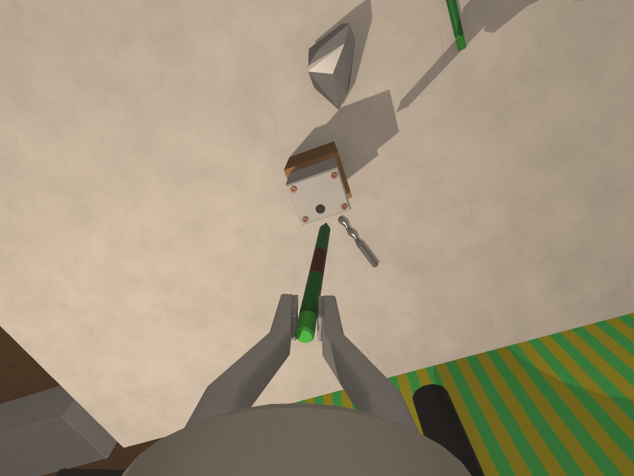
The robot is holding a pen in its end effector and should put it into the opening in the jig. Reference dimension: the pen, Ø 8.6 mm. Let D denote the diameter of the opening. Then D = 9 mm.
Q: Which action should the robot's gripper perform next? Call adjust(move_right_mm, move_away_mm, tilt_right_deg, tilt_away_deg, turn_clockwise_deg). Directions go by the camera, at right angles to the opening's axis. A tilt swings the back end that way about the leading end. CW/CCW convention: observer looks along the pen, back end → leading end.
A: adjust(-4.2, -0.2, 6, 1, 0)
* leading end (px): (326, 222)
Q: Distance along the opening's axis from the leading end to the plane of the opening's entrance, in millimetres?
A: Unclear at this size: roughly 17 to 47 mm. A closer look would help.
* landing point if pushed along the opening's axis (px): (325, 208)
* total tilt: 6°
